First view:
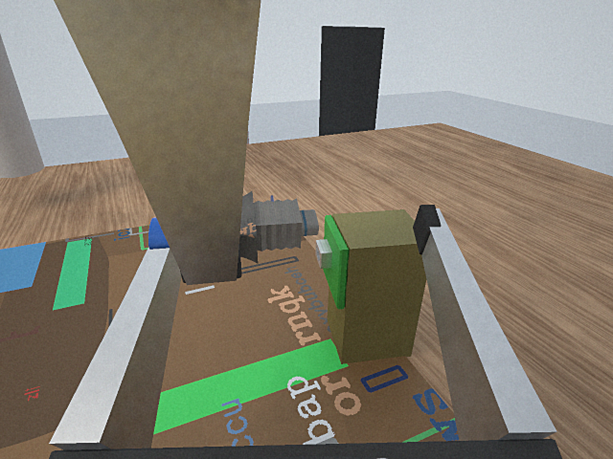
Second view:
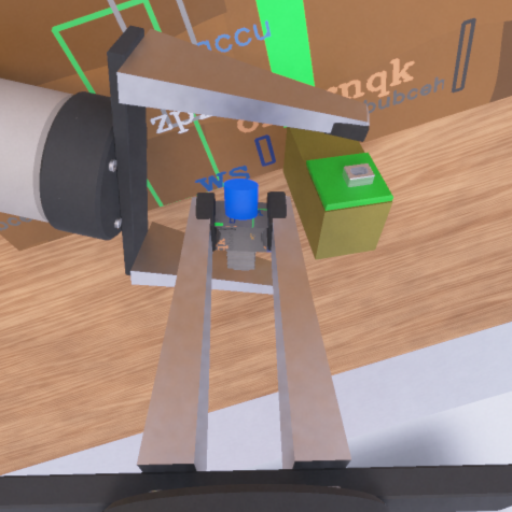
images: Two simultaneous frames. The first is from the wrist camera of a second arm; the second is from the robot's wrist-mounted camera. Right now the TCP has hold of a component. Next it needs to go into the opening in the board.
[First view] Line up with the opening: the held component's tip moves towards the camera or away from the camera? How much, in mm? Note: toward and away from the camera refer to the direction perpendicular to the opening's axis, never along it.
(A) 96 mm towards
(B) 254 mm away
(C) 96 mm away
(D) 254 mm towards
C
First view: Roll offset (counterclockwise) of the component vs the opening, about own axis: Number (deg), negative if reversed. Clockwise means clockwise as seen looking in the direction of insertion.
-15
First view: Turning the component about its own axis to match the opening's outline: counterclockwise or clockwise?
counterclockwise
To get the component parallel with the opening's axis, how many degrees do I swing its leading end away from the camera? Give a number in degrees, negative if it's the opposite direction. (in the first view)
0
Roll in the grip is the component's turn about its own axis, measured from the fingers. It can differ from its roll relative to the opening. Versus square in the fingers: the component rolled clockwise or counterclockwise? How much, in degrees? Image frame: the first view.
5° clockwise
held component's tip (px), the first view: [316, 222]
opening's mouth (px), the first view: [318, 254]
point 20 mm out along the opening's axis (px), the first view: [281, 257]
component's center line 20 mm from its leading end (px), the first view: [247, 226]
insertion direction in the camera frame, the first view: [0.98, -0.07, 0.16]
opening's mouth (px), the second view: [359, 170]
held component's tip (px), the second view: [241, 265]
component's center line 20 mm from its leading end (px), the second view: [241, 234]
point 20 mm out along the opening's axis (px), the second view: [366, 141]
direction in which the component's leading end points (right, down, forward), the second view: [-0.01, 0.65, 0.76]
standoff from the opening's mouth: 17 mm
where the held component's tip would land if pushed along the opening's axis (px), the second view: [242, 287]
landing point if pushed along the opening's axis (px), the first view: [371, 218]
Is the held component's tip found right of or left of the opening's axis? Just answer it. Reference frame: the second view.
left
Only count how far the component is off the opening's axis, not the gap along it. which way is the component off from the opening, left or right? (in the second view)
left
